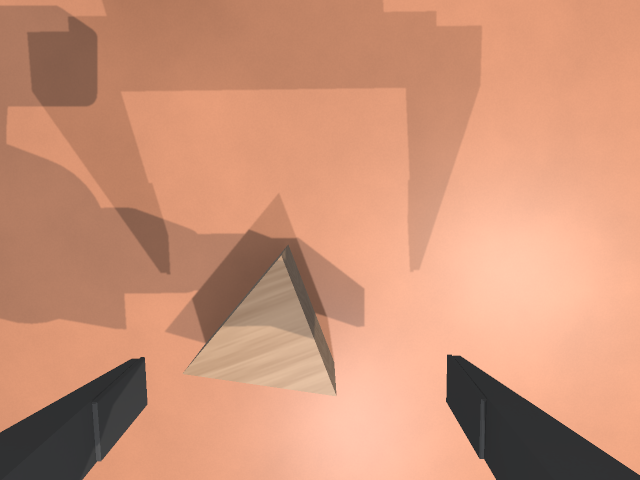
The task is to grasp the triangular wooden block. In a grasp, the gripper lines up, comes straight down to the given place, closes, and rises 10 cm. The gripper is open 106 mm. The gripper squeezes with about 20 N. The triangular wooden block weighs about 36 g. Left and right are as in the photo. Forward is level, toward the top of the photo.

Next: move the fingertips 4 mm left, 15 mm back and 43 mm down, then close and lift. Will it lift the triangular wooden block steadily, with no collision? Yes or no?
Yes
